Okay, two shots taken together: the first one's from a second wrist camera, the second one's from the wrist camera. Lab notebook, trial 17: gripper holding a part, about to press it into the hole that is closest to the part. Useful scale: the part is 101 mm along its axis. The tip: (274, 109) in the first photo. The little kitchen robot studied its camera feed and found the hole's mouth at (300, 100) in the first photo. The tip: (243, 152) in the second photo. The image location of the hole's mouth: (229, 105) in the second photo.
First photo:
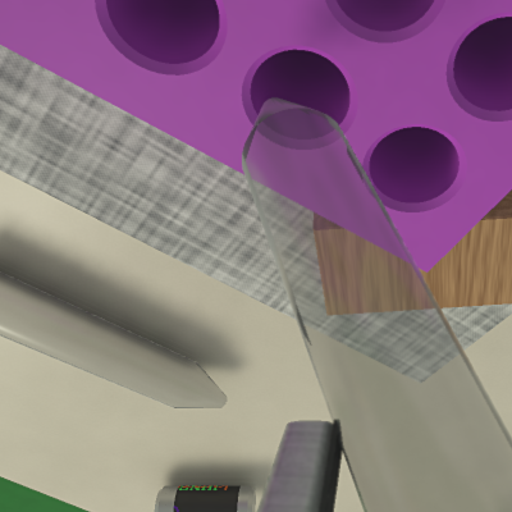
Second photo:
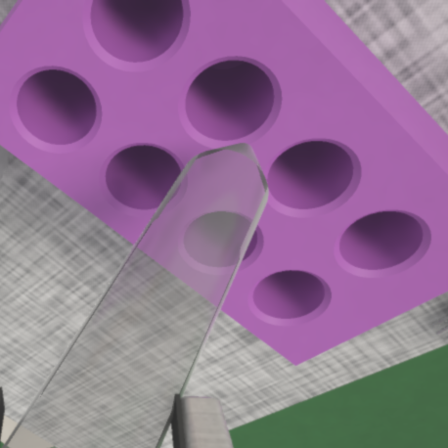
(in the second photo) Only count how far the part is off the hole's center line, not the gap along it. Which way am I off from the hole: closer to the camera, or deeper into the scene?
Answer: Deeper into the scene.
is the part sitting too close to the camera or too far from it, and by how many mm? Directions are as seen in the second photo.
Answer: too far from the camera, 6 mm
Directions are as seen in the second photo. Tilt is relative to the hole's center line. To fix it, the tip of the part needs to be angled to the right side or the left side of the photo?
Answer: It needs to be angled to the left side.
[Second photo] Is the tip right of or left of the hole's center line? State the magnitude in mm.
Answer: 3 mm right
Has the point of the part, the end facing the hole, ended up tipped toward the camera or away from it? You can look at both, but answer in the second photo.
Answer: Away from it
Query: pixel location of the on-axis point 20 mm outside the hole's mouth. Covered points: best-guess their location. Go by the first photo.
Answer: (295, 151)
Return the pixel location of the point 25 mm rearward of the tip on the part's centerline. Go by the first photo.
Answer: (305, 178)
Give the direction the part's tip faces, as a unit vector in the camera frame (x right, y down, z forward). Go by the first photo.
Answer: [-0.35, -0.67, 0.65]
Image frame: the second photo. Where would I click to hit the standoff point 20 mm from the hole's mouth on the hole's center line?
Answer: (231, 147)
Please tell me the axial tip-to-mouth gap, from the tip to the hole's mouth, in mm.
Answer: 13
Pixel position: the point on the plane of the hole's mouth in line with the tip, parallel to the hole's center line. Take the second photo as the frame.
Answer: (241, 126)
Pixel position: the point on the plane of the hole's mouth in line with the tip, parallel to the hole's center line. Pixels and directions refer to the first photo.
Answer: (278, 78)
